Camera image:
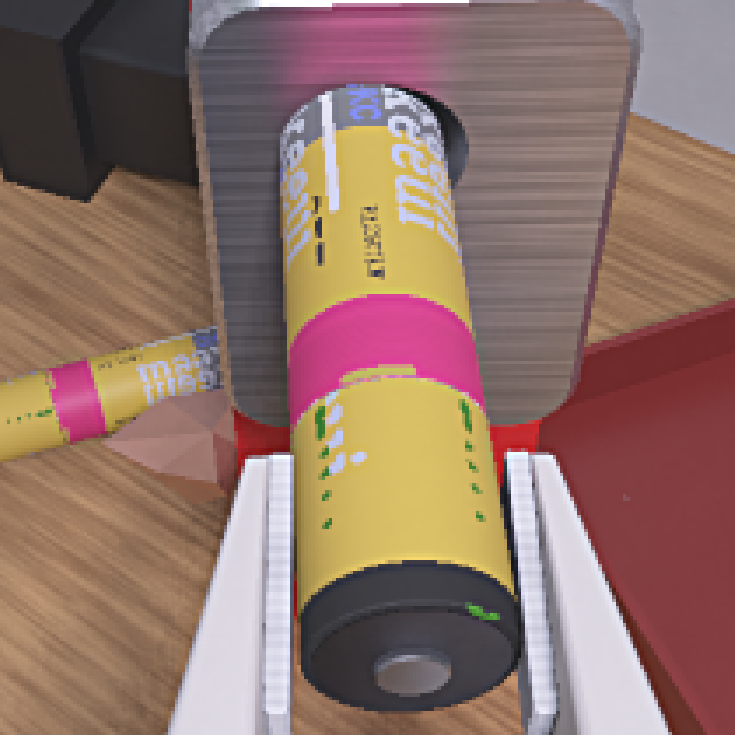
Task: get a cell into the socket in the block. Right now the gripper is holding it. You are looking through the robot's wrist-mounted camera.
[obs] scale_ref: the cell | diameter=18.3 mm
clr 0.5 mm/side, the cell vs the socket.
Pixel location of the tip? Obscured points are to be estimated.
[360, 149]

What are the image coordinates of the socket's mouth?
[382, 155]

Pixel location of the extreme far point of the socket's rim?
[384, 218]

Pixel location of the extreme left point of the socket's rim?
[298, 159]

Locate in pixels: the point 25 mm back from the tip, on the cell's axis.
[376, 310]

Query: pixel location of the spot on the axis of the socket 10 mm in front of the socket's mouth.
[385, 215]

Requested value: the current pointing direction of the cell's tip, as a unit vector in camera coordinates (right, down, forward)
[-0.03, -0.77, 0.64]

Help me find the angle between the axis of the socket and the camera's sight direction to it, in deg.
39.9

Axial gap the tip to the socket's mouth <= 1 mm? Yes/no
Yes

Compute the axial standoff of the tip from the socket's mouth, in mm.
0.5

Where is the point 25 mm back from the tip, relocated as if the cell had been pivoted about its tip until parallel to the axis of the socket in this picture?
[365, 311]

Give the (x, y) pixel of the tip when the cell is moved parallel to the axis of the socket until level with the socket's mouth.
[360, 146]

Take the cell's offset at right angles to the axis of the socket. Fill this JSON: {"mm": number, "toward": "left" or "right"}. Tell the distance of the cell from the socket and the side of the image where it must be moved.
{"mm": 2.5, "toward": "right"}

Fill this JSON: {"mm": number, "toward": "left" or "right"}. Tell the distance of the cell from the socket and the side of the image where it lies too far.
{"mm": 2.5, "toward": "left"}

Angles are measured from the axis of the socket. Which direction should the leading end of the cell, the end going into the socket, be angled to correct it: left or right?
right

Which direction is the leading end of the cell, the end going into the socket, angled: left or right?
left

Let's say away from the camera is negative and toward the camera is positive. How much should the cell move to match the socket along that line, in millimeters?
-1.4 mm

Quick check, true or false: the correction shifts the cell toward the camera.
False

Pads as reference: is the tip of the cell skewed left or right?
Left
